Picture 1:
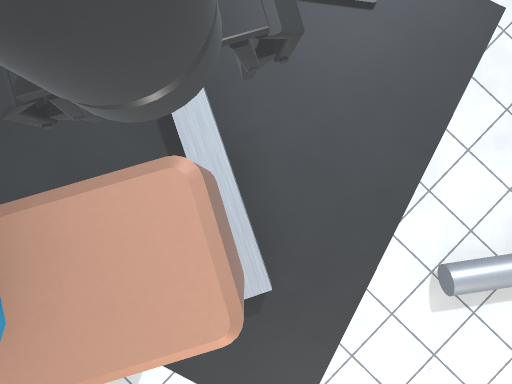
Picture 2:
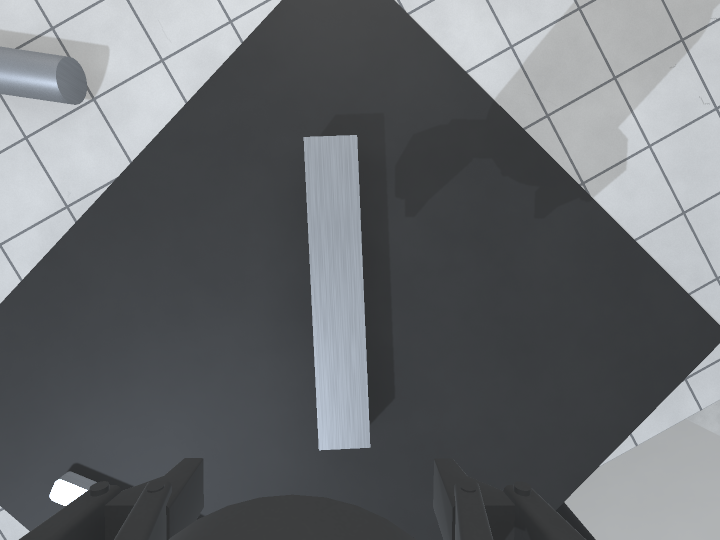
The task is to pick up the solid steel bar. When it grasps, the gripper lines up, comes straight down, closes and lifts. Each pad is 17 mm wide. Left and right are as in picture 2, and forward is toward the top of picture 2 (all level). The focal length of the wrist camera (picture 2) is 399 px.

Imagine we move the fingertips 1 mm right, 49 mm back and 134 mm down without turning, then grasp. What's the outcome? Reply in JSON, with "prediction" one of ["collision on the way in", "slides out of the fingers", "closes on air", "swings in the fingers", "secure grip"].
{"prediction": "swings in the fingers"}

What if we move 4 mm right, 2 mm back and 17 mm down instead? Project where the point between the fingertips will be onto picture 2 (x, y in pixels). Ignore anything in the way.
(334, 461)
